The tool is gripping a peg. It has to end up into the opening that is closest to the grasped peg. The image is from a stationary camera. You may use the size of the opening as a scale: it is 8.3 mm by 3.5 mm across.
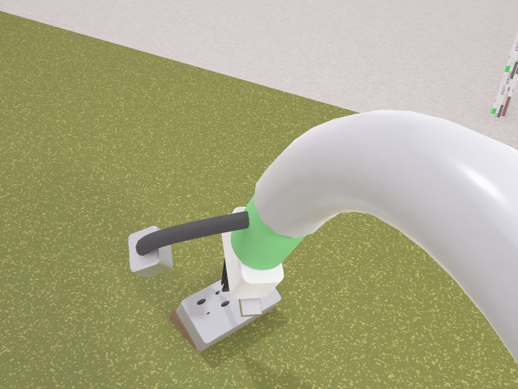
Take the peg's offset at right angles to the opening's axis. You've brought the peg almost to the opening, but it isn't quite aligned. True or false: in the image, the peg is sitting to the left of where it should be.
False
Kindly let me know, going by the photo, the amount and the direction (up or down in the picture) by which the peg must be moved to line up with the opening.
Up, 3 mm
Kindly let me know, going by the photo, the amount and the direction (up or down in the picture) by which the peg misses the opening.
Down, 3 mm
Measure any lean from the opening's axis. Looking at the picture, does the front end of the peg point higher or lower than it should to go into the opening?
higher
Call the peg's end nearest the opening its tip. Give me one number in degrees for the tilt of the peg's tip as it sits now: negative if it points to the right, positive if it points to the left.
-9.2°
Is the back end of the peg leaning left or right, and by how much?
Left, 9.2°
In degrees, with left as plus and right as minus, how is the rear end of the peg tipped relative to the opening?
+9.2°
